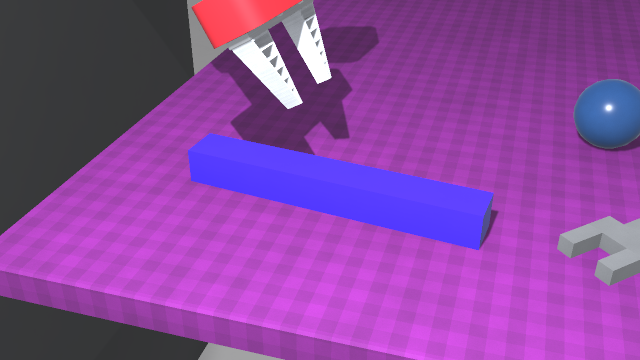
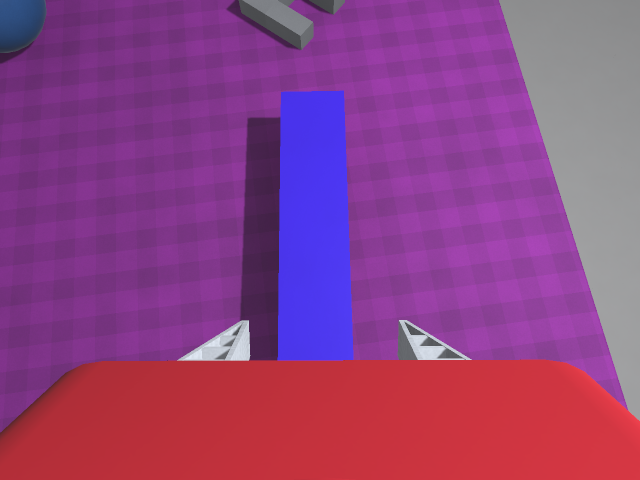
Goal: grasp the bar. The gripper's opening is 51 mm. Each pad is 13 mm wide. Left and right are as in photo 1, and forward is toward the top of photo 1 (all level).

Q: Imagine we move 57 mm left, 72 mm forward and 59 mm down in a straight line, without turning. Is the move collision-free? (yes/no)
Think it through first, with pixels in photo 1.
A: Path of the gripper's tip: (310, 92) to (249, 120)
Height above the table: 99 mm to 40 mm
Nothing is in the way.
Answer: yes
